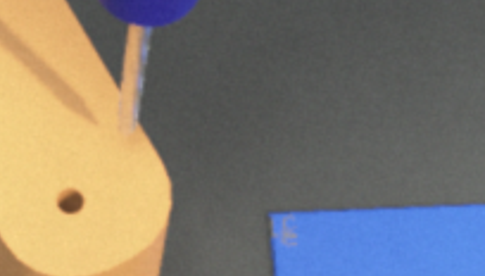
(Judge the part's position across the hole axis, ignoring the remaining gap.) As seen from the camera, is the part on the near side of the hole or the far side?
far
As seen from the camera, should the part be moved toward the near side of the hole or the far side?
near
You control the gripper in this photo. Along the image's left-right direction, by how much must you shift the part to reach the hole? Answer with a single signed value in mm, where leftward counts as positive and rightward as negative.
+5.9 mm
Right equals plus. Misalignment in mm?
5.9 mm
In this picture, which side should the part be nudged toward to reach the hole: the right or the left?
It should be nudged toward the left.
